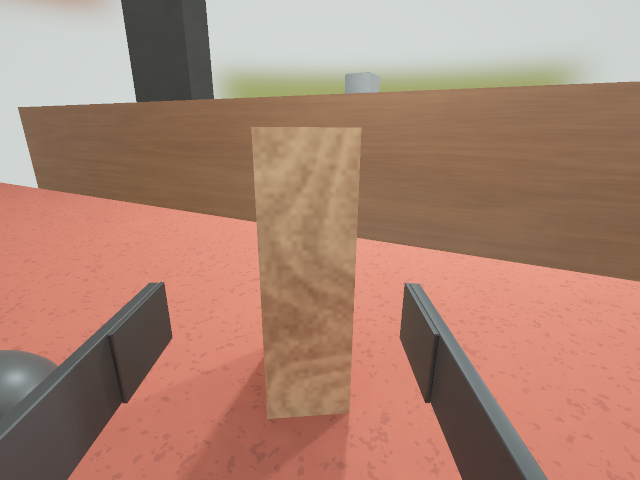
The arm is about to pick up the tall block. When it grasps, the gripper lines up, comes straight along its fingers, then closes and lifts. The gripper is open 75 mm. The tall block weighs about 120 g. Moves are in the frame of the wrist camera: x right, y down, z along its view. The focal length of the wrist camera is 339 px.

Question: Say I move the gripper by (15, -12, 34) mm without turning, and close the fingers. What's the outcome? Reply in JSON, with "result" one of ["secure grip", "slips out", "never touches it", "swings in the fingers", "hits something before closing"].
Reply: {"result": "secure grip"}

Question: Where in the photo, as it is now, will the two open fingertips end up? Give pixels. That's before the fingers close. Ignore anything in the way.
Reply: (239, 265) and (417, 266)

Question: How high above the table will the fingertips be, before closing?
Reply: 57 mm
